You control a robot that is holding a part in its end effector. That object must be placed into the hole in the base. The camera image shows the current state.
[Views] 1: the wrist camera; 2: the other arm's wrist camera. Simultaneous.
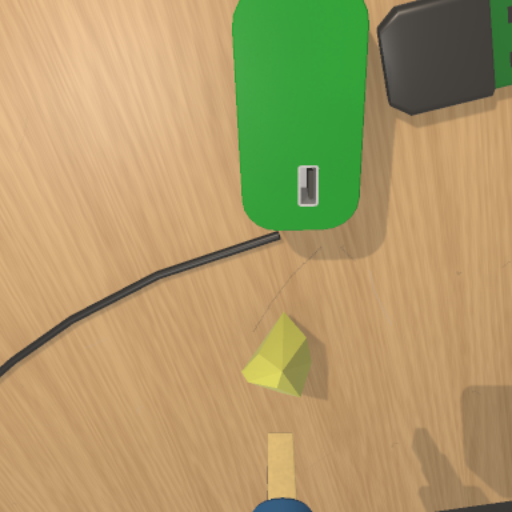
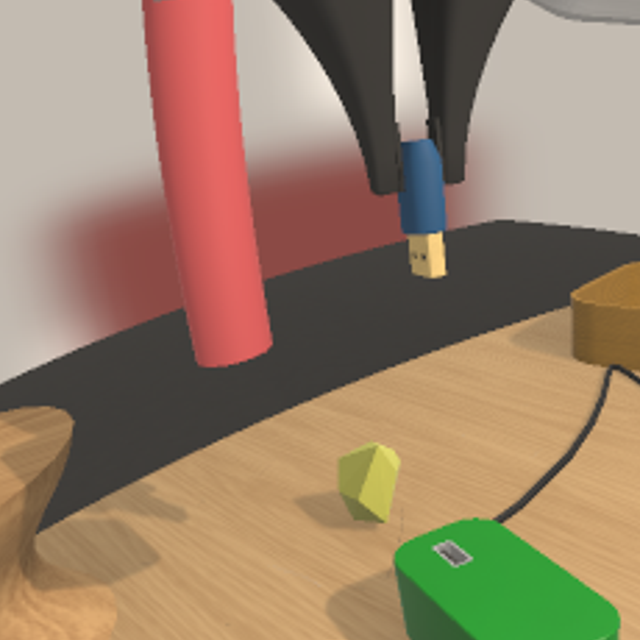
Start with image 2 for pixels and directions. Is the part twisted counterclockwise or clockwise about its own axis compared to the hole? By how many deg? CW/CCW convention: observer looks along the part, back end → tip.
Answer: clockwise, 2°

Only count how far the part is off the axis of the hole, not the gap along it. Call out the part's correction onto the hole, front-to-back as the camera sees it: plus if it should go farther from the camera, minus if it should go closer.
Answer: -19.6 mm

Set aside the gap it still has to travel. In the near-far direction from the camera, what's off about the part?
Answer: It's too far from the camera.

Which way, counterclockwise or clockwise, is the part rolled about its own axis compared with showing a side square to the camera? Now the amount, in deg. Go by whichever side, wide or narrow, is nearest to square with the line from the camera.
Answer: Hard to tell from this view: probably between 11° counterclockwise and 41° counterclockwise. A closer look or another angle would help.
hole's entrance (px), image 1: (308, 186)
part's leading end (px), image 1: (279, 453)
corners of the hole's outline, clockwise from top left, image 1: (300, 167), (316, 167), (315, 203), (300, 204)
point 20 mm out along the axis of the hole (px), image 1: (313, 217)
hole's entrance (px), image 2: (452, 553)
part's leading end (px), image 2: (428, 274)
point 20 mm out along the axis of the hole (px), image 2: (445, 493)
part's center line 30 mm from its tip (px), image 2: (418, 166)
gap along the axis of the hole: 77.5 mm
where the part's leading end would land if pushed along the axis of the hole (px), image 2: (453, 519)
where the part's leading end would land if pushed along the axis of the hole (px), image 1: (275, 234)

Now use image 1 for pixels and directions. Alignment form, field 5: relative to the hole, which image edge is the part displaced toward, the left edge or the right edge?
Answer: Left edge

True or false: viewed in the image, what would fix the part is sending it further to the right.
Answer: True
